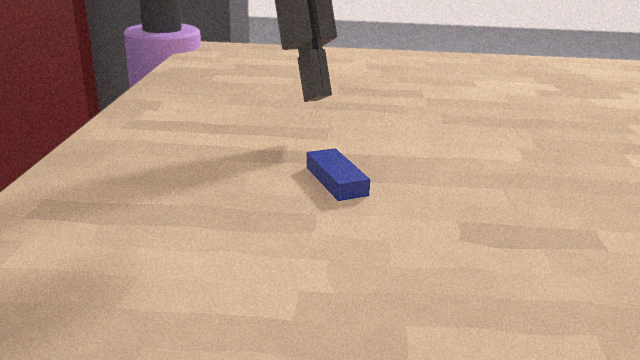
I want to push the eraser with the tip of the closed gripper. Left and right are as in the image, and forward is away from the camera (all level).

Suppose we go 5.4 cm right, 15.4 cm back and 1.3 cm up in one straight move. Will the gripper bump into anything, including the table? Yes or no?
No
